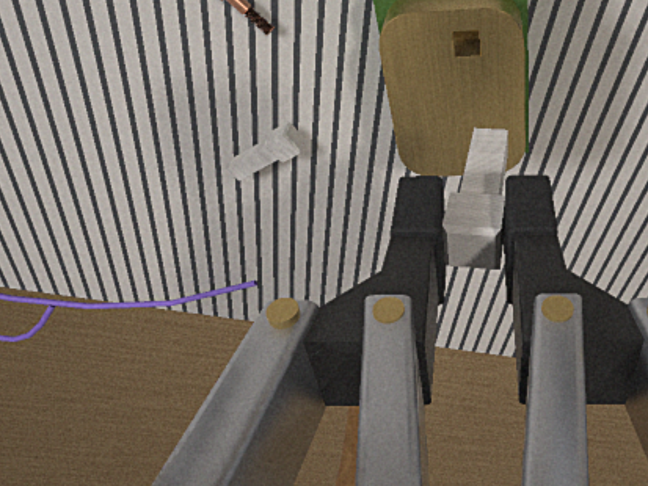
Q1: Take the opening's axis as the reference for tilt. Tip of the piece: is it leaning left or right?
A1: Right.
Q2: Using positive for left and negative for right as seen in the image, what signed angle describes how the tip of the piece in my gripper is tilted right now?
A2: -7°
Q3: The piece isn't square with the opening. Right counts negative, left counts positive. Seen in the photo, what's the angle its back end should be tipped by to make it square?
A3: -7°
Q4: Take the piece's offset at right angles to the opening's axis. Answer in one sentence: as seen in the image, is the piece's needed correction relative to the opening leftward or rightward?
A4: Its needed correction is leftward.
